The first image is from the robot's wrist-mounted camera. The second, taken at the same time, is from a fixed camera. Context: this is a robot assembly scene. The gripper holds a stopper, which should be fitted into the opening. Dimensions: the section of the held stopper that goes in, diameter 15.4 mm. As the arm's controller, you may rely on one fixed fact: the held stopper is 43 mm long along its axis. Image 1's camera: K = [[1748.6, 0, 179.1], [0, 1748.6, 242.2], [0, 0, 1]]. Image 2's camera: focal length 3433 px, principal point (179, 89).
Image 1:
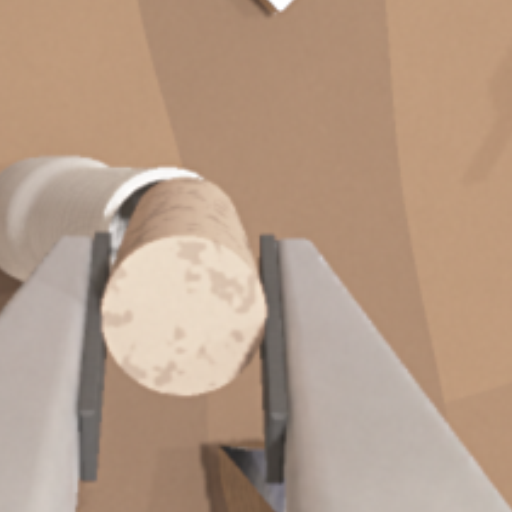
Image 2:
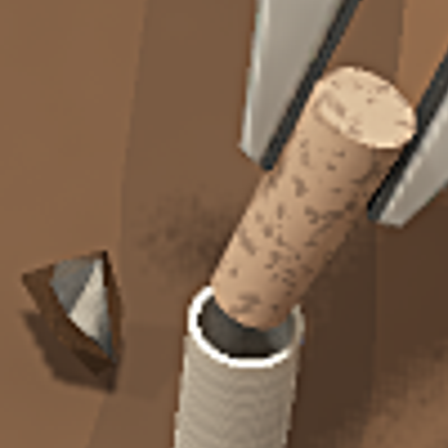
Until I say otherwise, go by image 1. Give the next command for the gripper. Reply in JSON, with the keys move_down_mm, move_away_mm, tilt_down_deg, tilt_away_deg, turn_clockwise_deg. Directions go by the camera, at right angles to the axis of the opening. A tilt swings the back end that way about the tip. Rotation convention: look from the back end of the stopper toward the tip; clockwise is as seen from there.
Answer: {"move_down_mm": 1.7, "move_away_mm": 0.5, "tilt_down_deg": -12, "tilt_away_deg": 15, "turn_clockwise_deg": 0}
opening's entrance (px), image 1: (168, 239)
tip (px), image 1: (185, 228)
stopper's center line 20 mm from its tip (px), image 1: (184, 264)
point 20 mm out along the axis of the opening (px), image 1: (214, 246)
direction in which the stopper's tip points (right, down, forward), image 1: [0.01, -0.21, 0.98]
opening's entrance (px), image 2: (246, 322)
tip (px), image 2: (250, 296)
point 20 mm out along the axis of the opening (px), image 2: (257, 241)
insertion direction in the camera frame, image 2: [-0.07, 0.67, 0.73]
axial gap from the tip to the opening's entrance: 8.5 mm
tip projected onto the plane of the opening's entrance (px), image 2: (245, 330)
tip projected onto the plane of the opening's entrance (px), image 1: (166, 226)
